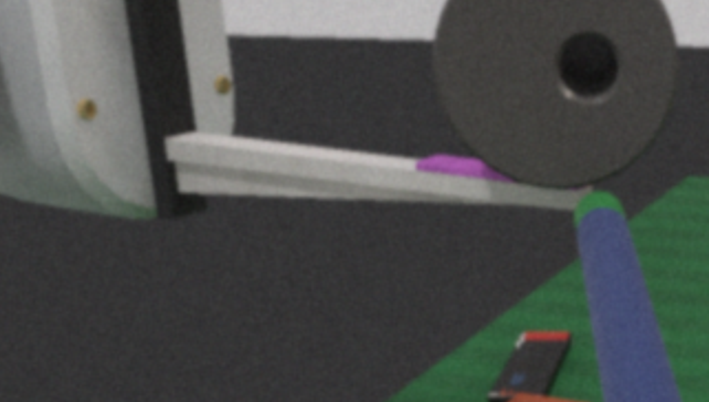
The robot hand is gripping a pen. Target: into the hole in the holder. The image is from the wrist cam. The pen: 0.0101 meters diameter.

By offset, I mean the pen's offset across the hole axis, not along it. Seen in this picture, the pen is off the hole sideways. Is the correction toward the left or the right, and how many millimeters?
Toward the left, 1.4 mm

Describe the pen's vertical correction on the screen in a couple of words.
Move it up

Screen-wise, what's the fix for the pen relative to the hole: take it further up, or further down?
Take it further up on the screen.

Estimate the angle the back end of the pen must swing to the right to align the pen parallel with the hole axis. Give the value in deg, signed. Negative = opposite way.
-3.3

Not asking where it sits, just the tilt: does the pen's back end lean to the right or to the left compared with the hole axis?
Right

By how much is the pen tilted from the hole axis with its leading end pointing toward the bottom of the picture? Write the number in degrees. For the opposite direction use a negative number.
-0.5

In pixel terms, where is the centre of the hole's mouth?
[588, 68]

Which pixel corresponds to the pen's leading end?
[598, 214]

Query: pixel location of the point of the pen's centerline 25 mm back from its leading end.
[606, 248]

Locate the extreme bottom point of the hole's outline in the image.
[589, 99]

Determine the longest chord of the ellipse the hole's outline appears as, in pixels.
62

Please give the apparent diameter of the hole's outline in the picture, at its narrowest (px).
59

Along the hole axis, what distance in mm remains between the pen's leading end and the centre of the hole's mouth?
Unclear when looking along the axis: probably 0 to 16 mm. A look from the side would settle it.

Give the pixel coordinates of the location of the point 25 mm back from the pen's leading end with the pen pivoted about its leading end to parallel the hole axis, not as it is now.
[598, 247]

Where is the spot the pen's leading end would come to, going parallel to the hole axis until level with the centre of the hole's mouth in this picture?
[598, 210]
